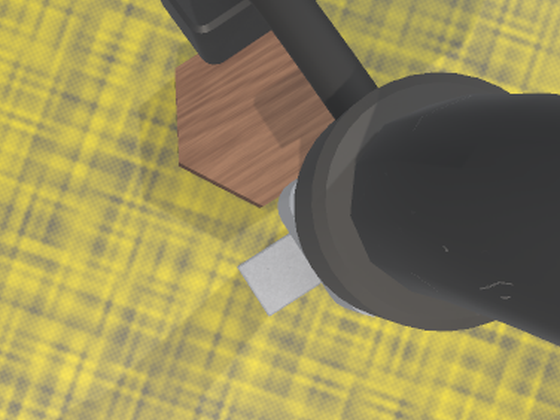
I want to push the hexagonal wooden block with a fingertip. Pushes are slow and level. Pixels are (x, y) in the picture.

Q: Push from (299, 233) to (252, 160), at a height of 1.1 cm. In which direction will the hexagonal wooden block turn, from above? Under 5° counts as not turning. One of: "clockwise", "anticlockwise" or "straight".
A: clockwise
